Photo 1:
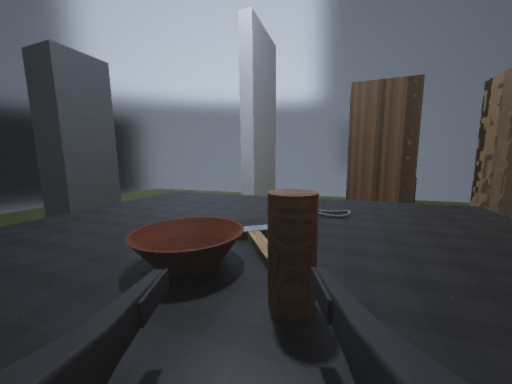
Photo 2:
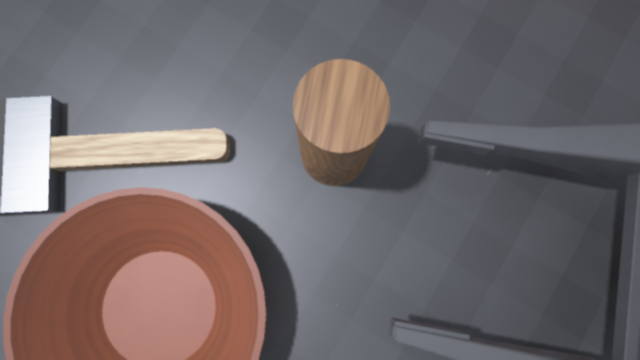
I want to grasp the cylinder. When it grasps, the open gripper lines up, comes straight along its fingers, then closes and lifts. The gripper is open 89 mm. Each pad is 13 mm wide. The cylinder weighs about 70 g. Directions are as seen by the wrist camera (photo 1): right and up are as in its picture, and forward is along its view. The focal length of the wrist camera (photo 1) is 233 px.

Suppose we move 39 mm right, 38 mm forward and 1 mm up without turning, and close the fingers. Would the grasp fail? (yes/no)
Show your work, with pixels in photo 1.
Open fingertips: [236, 259] and [348, 258]
Their height above the table: 42 mm
Way in: clear.
The fingers overlap it by 15 mm from their tips.
Width at the pads: 37 mm
Once gripped, the pads press on it about 15° from head-on.
Weight: about 70 g
Center of mass: [292, 250]
The pads can hold that.
Answer: no
